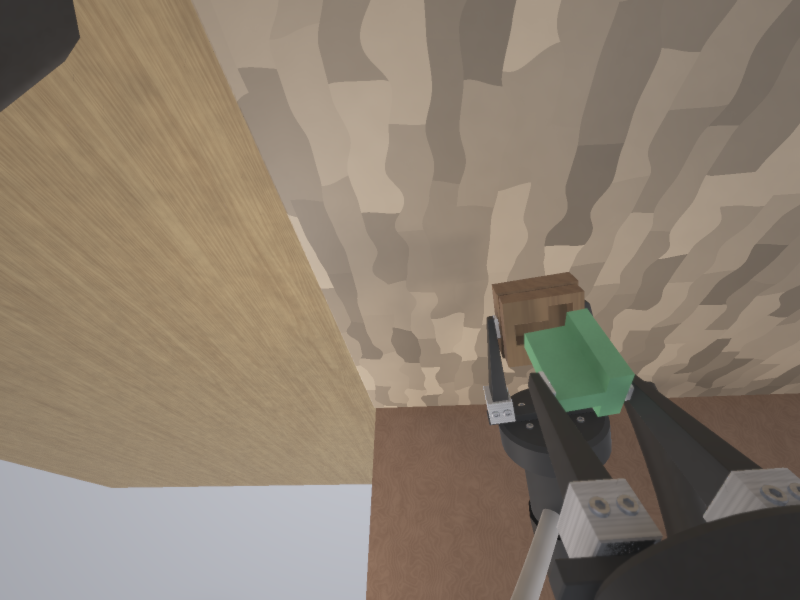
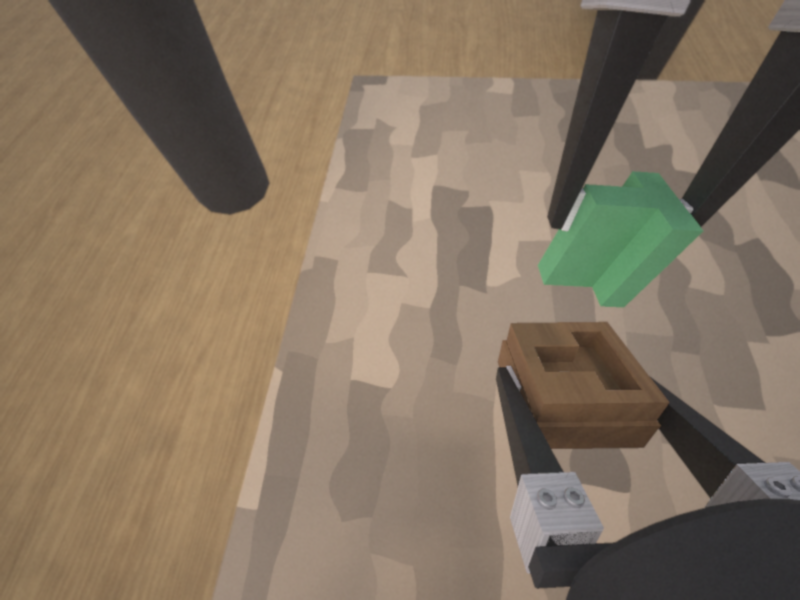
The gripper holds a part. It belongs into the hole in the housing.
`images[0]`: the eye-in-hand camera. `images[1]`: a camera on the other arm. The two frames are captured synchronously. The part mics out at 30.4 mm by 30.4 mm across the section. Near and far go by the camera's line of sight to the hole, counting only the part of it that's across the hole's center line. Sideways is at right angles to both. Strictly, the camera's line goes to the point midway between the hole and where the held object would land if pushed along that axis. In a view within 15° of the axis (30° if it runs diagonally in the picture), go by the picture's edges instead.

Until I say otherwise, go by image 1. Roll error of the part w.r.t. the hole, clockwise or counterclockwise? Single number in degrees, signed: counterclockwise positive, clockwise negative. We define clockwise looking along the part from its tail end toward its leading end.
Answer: 0

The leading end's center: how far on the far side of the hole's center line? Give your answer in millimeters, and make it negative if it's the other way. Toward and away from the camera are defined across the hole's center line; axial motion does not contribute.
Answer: -17.0

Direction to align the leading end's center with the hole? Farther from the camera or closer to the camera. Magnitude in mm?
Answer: Farther, 17.0 mm

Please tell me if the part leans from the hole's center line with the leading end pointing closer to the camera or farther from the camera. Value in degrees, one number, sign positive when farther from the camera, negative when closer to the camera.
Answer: -18

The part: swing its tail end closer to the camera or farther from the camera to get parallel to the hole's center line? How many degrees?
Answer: Closer, 18°
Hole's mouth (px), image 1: x=544, y=331
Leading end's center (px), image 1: x=553, y=334
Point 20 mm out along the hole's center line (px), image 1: x=554, y=349
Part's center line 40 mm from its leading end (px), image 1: x=590, y=400
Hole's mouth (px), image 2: x=579, y=357
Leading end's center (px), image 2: x=575, y=276
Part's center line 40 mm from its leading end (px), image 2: x=634, y=197
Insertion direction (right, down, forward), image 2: [0.01, 0.81, 0.59]
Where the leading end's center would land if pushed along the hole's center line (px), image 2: x=556, y=331
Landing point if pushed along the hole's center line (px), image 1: x=536, y=308
